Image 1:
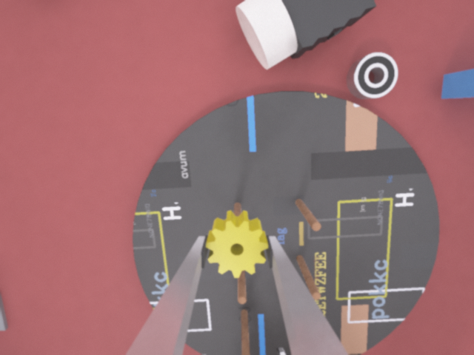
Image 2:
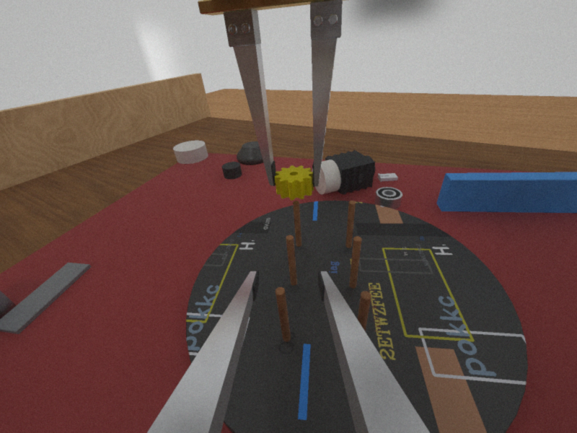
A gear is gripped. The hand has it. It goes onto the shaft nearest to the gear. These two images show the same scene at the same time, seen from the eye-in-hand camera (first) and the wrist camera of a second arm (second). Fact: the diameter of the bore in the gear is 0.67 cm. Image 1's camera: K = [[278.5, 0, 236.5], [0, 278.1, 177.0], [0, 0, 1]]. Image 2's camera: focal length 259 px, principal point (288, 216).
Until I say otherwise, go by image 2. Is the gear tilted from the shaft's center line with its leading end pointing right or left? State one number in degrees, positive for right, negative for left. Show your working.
Leading end at (295, 190)
10 mm back along its center line: (294, 179)
If it were straight, that would be at (294, 179)
The difference has a component of 0.0 px left
At about 1.23 px/mm, that's 0.0 / 1.23 = 0.0 mm
Its rear end leans asin(0.0 / 10) = 0° that way
Final answer: 0
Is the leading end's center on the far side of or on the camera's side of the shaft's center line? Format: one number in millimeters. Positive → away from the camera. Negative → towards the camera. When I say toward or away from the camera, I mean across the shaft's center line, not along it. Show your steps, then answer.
Image 2: leading end at (295, 190), shaft at (296, 202)
Image 1: leading end at (236, 236), shaft at (237, 231)
Let g be the gap along the axis, d the offset away from image 2's camera, and s the offset to the right in image 2
s ≈ -0.1 mm
In image 2 it looks 9.6 mm out along the axis: 0.85 g + 0.53 d = 9.6
In image 1 it looks 2.8 mm out along the axis: 0.4 g - 0.9 d - 0.17 s = 2.8
Solving: g = 10.4 mm, d = 1.5 mm
Final answer: 1.5
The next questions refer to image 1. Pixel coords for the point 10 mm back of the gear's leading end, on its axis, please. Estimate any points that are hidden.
(236, 244)
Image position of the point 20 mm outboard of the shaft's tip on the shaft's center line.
(237, 246)
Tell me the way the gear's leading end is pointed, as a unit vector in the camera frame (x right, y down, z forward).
[0.00, -0.22, 0.98]
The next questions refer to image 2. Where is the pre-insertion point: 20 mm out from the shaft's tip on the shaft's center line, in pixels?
(294, 181)
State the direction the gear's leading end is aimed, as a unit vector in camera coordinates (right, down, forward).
[0.07, 0.82, 0.57]
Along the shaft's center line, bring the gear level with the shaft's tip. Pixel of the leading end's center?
(295, 201)
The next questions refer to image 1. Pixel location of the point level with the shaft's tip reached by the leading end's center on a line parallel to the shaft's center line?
(236, 229)
